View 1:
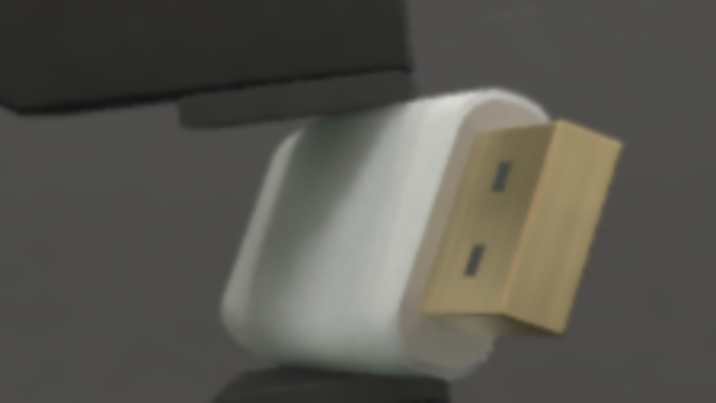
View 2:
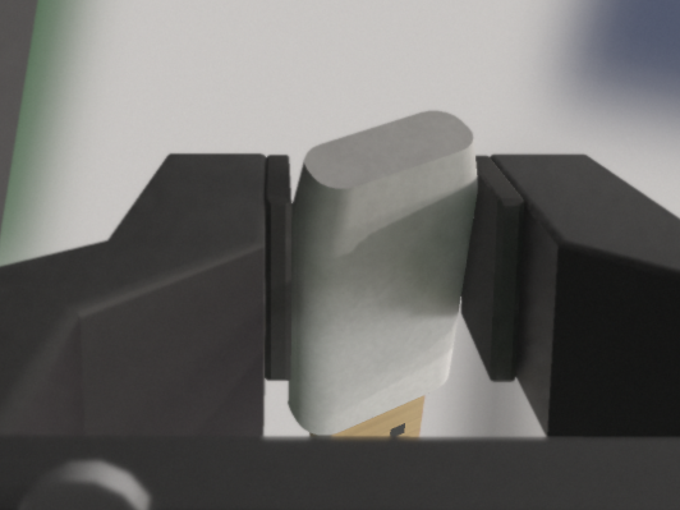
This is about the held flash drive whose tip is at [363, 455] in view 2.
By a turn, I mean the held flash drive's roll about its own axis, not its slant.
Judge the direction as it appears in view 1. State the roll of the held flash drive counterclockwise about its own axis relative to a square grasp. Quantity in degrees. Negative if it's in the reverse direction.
-26
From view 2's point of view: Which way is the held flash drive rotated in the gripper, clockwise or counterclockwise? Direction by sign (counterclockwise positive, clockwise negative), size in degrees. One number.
26
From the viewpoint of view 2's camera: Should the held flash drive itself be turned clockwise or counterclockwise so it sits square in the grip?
Clockwise
